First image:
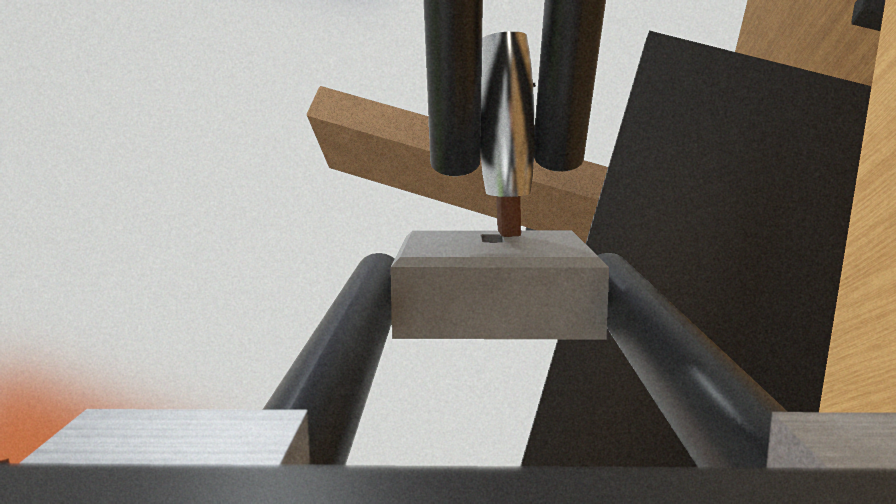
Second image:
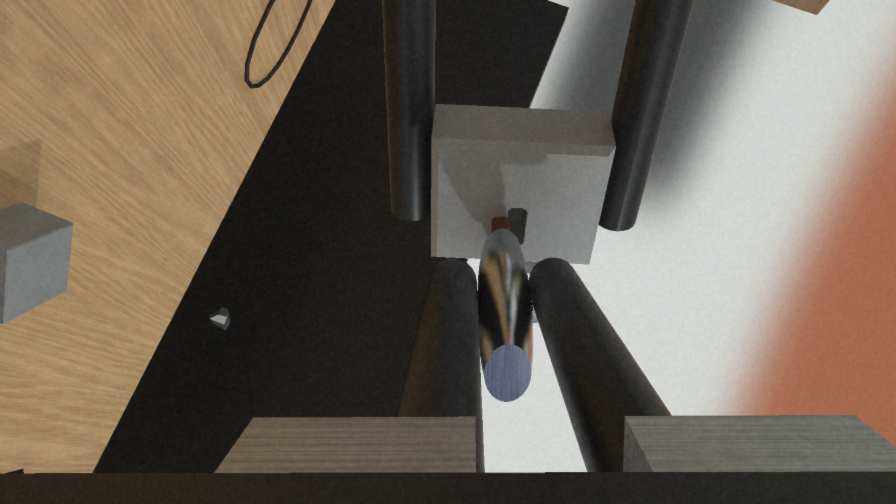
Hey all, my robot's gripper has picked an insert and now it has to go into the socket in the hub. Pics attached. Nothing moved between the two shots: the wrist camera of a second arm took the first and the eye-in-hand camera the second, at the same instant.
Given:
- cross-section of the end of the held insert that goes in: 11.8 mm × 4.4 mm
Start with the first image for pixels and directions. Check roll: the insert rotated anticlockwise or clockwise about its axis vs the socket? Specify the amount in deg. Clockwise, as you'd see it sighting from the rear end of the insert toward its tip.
3° anticlockwise
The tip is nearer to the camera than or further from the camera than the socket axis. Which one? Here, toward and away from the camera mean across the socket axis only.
further
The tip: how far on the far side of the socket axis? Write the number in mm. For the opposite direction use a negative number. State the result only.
1.7
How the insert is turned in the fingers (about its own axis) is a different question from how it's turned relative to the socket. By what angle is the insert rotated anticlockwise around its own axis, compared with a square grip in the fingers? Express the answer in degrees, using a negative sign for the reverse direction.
0
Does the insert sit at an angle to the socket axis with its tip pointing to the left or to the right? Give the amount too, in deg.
2° right
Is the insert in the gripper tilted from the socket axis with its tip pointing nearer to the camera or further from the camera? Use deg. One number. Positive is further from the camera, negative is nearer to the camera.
-1
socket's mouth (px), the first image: (492, 238)
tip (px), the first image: (509, 233)
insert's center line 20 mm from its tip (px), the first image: (506, 143)
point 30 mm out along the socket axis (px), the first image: (493, 101)
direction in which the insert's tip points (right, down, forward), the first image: [0.04, 0.98, 0.17]
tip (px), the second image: (499, 233)
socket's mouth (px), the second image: (515, 227)
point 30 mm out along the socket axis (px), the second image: (518, 319)
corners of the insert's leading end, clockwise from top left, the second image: (491, 216), (508, 216), (507, 249), (491, 249)
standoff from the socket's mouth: 0.9 mm
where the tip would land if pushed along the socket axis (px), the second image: (499, 230)
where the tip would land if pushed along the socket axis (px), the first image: (509, 237)
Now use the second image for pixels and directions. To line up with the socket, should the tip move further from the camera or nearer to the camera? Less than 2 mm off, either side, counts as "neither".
neither
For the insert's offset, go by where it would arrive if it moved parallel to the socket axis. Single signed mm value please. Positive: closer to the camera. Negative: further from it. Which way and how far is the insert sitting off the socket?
-1.1
